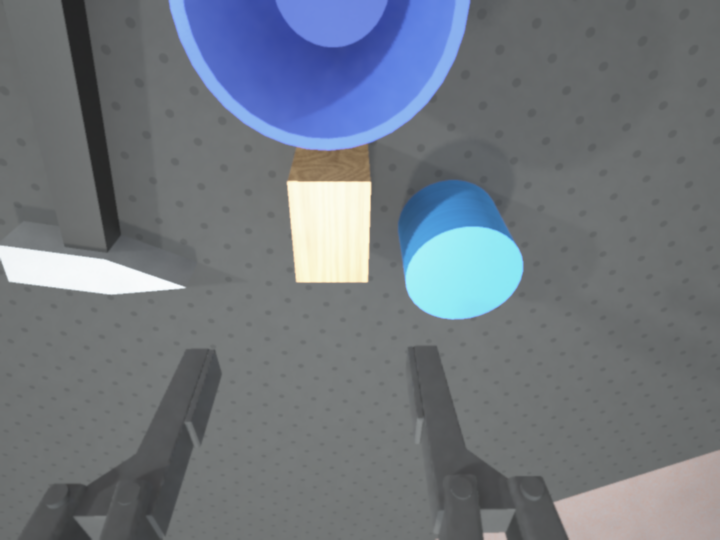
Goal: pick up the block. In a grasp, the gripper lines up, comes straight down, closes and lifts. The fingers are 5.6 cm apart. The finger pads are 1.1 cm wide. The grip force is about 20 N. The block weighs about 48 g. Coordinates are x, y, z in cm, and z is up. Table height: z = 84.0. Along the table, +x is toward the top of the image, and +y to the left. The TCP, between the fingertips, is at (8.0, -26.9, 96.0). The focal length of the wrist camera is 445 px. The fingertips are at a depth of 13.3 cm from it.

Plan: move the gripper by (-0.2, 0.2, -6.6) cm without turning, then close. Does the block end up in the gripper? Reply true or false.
false
